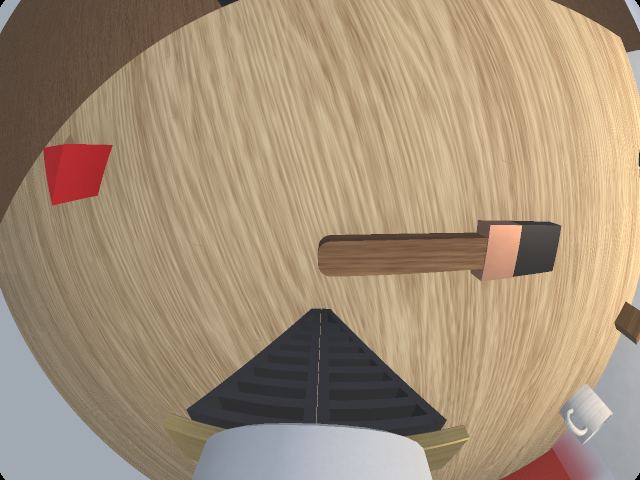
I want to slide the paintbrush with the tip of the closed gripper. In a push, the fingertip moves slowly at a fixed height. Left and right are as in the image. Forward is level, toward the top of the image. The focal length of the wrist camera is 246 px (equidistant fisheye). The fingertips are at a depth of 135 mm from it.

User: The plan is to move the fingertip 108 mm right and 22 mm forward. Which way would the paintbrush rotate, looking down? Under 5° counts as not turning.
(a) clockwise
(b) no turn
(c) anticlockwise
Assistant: b
